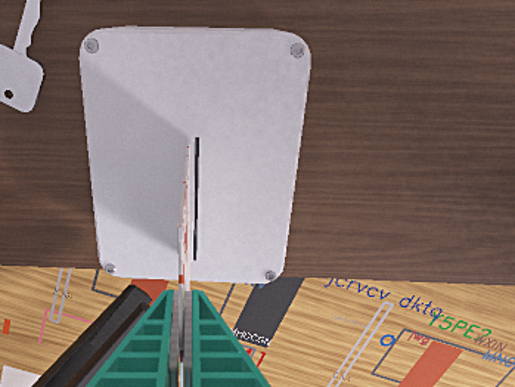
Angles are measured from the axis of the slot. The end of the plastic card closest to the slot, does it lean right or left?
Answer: It leans left.
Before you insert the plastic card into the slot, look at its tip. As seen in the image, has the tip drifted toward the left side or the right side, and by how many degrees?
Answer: The left side, 2 degrees
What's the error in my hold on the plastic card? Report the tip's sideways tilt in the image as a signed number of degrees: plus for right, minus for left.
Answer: -2°
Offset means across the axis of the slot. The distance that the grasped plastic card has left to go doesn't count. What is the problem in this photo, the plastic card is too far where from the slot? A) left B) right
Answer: A
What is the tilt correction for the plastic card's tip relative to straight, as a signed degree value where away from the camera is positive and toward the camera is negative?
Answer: -3°
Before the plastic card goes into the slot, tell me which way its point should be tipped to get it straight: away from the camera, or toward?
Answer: Toward
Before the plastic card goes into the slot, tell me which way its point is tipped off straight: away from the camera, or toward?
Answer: Away
